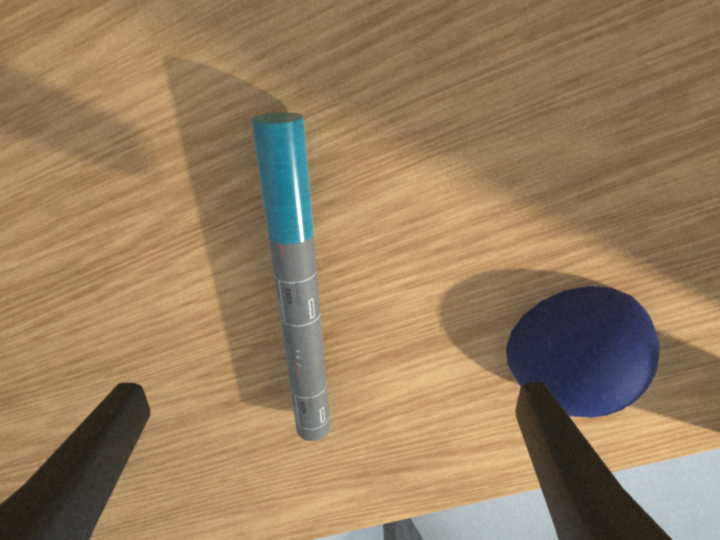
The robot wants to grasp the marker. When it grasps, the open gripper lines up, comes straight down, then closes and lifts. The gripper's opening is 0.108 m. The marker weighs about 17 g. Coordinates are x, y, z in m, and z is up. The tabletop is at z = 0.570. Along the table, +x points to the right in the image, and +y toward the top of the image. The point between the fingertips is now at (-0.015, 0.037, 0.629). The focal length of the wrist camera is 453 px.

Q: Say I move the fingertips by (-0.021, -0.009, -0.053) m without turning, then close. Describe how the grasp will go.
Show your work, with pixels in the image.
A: Open fingertips: (154, 316) and (422, 315)
Their height above the table: 0.006 m
Way in: clear.
The fingers overlap it by 0.011 m from their tips.
Width at the pads: 0.016 m
Once gripped, the pads press on it head-on.
Weight: about 17 g
Center of mass: (299, 302), 0.008 m horizontally from the middle of where it's gripped
The pads can hold that.
Answer: It's held firmly, and lifts cleanly.
